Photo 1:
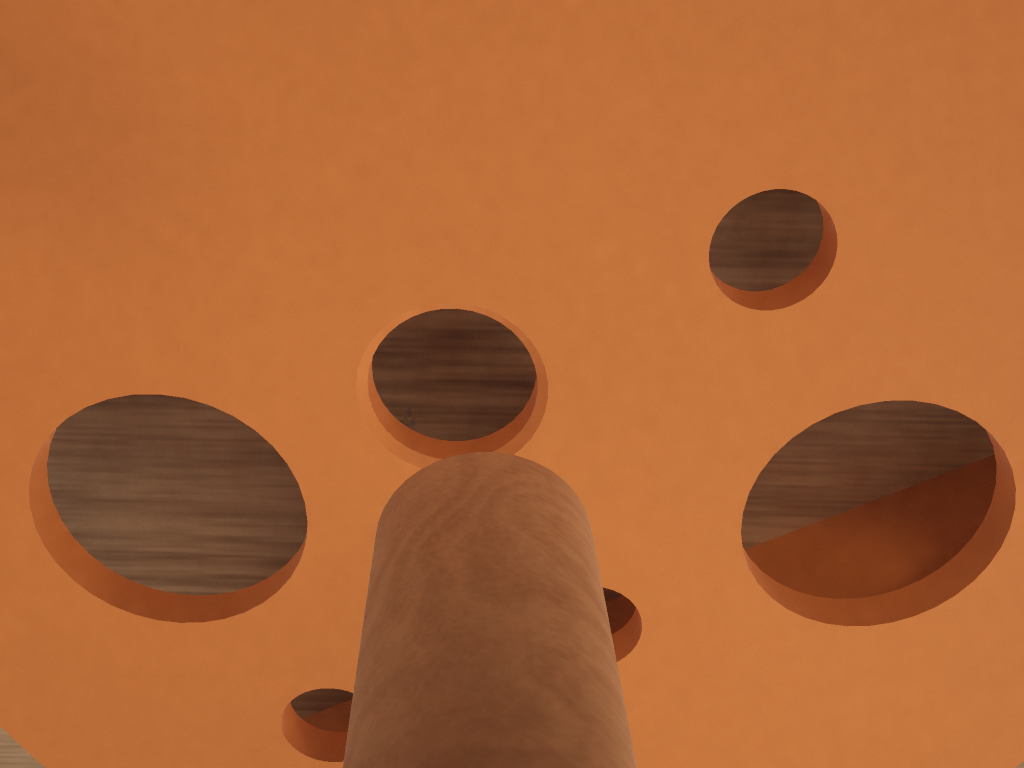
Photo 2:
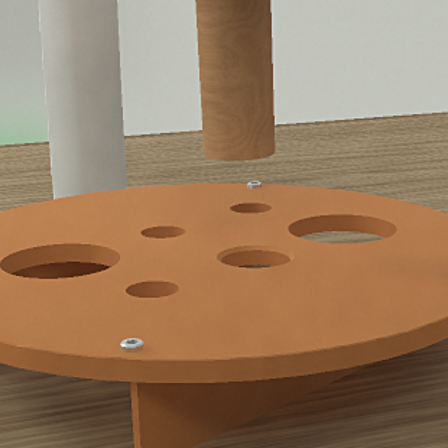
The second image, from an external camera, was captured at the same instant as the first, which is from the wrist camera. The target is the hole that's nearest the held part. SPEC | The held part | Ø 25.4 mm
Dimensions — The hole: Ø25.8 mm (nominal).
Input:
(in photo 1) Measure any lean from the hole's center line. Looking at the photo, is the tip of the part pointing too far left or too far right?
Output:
It's pointing too far left.
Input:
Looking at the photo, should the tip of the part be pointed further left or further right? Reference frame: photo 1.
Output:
It should be pointed further right.
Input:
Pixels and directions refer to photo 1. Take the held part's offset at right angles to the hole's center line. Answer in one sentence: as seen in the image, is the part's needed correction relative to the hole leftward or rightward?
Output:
Its needed correction is leftward.
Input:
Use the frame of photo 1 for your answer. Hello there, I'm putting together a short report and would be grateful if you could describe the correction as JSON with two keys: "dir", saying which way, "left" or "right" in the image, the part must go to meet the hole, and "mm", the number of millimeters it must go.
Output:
{"dir": "left", "mm": 5.5}
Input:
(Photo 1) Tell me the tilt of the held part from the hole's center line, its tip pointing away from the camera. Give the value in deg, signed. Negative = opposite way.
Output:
1
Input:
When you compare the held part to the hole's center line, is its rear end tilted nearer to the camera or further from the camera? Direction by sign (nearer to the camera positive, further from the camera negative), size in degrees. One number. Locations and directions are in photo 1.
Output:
1
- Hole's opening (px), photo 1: [452, 391]
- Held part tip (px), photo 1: [484, 546]
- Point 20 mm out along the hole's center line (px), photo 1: [445, 461]
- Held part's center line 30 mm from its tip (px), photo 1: [488, 736]
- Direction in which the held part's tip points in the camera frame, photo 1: [-0.04, -0.44, 0.90]
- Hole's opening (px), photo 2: [255, 256]
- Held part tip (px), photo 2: [239, 152]
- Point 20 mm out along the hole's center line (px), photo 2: [254, 203]
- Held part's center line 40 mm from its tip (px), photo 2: [234, 36]
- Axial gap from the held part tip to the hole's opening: 39.0 mm
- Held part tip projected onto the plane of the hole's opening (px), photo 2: [241, 257]
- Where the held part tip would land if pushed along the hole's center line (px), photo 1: [488, 391]
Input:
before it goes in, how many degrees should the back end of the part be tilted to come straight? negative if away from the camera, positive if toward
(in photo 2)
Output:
-2°
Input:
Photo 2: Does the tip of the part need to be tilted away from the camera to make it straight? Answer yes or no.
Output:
no
